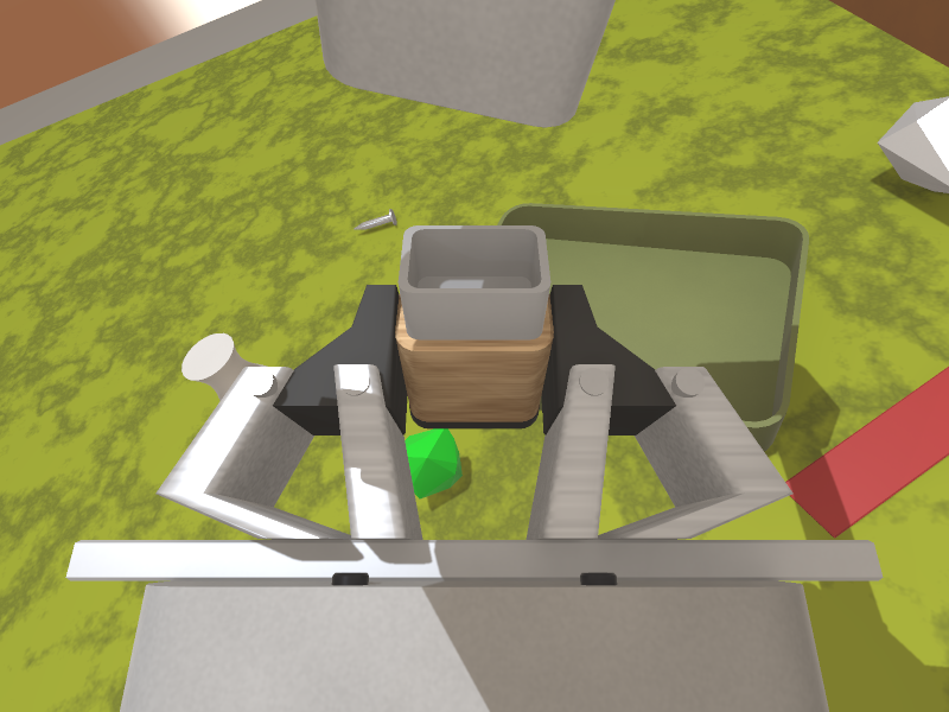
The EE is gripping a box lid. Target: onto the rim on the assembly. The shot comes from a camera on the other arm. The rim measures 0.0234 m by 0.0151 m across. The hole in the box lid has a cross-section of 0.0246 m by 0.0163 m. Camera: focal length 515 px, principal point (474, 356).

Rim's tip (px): (474, 257)
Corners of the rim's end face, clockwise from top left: (404, 225), (544, 225), (552, 292), (396, 292)
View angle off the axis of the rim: 46°
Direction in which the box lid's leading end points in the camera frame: [-0.13, 0.44, 0.89]
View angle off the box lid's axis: 57°
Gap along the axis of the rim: 30.0 mm
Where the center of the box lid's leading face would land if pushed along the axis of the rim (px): (464, 248)
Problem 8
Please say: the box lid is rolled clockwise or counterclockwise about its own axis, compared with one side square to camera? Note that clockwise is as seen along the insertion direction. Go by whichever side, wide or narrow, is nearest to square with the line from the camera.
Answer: Clockwise
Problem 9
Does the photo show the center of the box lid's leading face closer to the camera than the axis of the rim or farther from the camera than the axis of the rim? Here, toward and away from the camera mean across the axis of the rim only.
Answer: Farther
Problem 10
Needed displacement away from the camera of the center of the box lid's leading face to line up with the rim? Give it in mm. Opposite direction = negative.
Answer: -2.2
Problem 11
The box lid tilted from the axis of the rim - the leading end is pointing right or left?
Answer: Left
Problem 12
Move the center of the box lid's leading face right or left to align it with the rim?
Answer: Right
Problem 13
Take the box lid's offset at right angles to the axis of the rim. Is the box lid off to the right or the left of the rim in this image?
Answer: The left
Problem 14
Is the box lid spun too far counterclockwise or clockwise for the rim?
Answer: Clockwise
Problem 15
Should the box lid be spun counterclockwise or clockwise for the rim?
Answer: Counterclockwise
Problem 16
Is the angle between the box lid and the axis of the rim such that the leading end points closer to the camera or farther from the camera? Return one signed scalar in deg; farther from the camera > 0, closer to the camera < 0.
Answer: 9
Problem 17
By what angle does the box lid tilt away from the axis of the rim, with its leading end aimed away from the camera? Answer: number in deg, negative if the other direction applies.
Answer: 9
